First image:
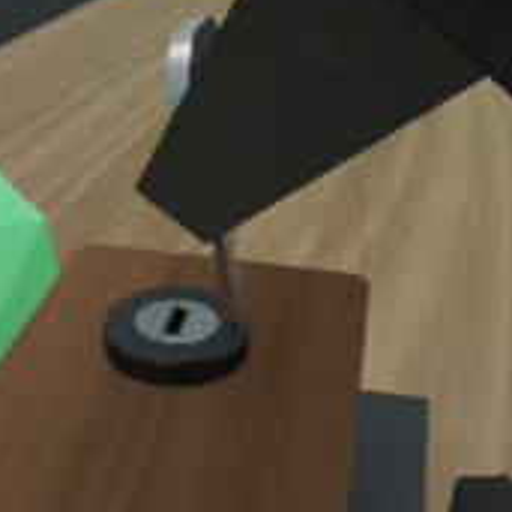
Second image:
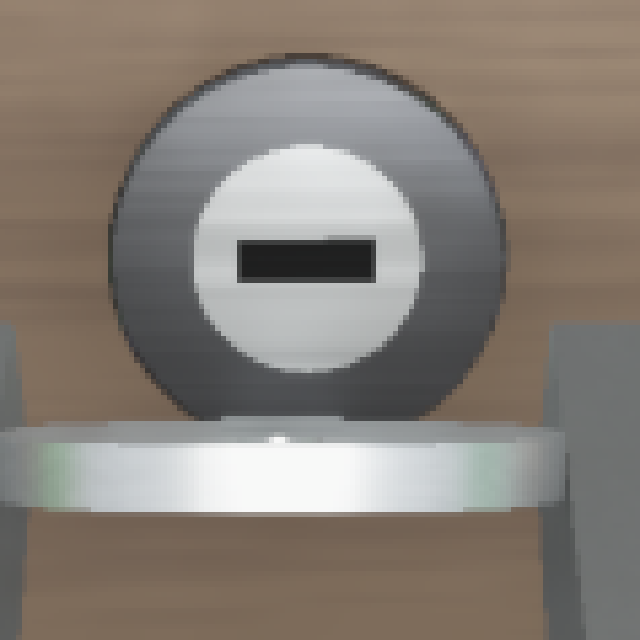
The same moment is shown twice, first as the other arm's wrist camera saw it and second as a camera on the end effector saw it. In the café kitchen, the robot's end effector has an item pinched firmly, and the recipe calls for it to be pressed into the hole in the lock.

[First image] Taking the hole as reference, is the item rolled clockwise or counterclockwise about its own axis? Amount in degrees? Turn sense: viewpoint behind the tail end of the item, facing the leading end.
clockwise, 0.4 degrees
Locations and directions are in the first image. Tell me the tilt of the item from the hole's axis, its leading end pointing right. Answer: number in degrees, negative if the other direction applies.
9.6
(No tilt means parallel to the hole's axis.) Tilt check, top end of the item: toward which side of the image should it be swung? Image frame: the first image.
Right
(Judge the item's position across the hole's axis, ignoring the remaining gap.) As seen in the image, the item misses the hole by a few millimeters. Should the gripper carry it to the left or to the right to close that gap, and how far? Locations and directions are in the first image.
To the left, 9.8 mm
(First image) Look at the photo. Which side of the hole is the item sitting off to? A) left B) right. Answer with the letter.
B
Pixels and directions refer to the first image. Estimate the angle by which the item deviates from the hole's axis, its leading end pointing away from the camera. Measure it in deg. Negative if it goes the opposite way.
-2.0
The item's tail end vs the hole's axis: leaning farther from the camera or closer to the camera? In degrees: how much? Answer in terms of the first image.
farther, 2.0 degrees
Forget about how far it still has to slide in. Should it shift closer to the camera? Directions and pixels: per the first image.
No
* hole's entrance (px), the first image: [176, 321]
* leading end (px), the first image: [237, 326]
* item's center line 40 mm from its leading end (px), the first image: [200, 81]
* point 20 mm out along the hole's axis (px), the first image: [177, 208]
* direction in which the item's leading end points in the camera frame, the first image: [0.16, 0.88, 0.45]
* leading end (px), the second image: [288, 430]
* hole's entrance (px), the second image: [307, 260]
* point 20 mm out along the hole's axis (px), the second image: [305, 317]
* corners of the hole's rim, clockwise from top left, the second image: [236, 239], [377, 238], [377, 281], [237, 282]
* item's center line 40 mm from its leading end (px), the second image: [279, 467]
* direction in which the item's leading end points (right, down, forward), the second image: [0.00, -0.03, 1.00]
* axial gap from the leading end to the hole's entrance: 1.2 mm
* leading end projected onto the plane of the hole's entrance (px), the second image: [288, 426]
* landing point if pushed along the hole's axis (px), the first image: [237, 332]
